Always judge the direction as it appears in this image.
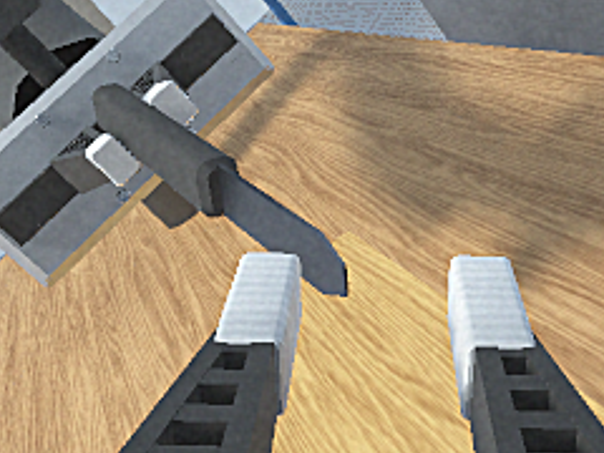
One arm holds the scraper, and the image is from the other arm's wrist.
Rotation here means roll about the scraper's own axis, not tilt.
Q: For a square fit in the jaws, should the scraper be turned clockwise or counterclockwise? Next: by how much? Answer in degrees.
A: 30.7° counterclockwise

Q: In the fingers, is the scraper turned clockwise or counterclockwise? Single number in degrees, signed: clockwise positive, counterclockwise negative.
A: 30.7
